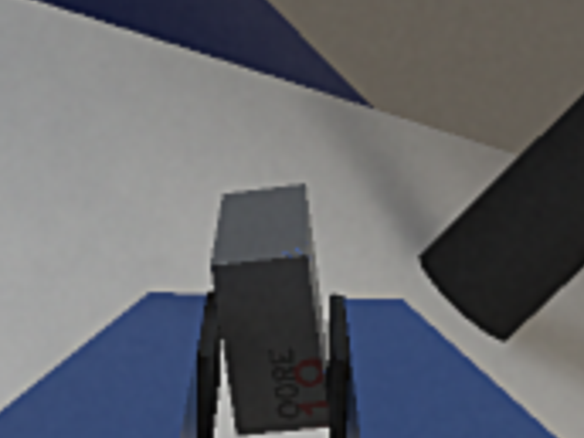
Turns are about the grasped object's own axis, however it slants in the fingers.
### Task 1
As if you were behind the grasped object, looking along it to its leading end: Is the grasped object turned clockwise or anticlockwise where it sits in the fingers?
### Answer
anticlockwise
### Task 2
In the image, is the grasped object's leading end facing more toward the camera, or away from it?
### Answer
away
